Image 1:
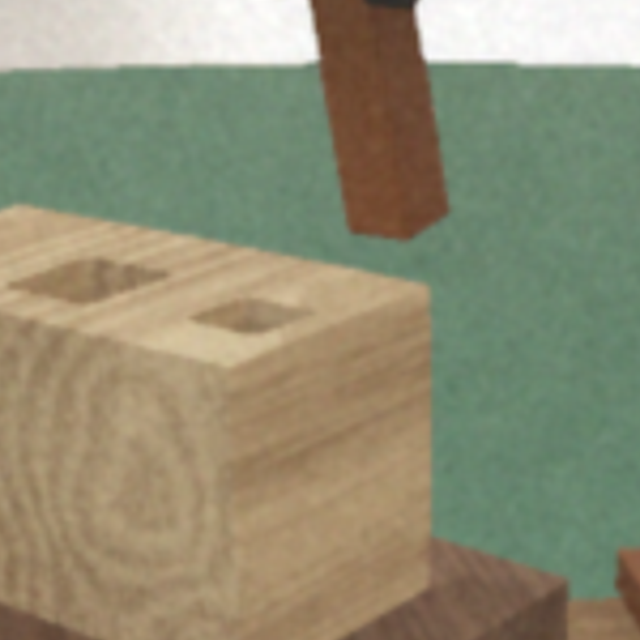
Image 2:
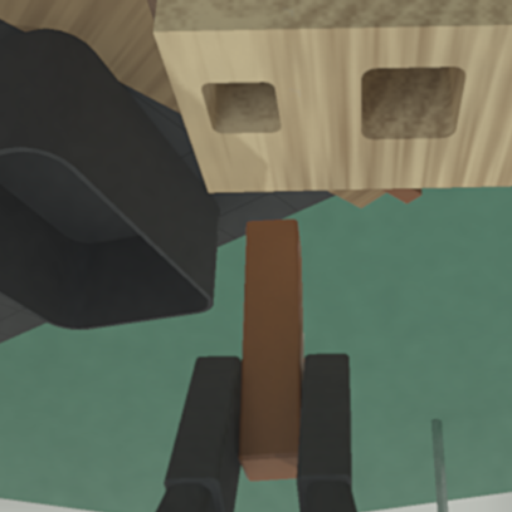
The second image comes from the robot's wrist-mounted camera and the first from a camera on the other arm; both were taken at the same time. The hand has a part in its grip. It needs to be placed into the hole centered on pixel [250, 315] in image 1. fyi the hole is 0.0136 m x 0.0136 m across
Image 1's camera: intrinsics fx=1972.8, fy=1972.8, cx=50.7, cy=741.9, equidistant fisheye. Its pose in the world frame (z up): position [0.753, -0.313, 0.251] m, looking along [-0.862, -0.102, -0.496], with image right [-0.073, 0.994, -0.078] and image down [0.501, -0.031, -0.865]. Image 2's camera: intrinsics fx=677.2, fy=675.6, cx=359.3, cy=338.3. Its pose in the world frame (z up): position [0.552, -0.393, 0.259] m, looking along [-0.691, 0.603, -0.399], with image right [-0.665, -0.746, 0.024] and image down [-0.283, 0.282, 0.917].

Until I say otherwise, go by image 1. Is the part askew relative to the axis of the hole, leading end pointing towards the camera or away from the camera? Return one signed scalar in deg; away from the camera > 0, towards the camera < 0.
5.7
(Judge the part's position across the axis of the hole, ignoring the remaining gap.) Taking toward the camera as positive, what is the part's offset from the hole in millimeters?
-30.2 mm
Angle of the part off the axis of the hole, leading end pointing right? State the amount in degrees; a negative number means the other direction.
7.7
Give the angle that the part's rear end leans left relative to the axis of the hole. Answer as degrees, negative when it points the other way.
7.7
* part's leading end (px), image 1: [399, 224]
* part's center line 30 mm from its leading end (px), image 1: [368, 37]
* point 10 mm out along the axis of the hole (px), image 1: [247, 246]
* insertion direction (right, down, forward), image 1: [0.08, 0.86, 0.50]
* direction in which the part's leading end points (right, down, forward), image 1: [0.22, 0.80, 0.55]
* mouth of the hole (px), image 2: [242, 109]
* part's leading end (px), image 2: [274, 235]
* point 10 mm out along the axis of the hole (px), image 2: [240, 151]
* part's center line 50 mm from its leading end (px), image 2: [274, 426]
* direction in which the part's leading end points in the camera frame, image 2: [-0.07, -0.84, 0.54]
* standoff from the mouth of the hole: 4.5 mm
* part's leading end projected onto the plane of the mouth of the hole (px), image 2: [275, 219]
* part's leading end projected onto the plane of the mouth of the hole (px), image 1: [400, 253]
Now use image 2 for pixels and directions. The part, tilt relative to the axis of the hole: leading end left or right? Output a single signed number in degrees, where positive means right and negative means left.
-0.9
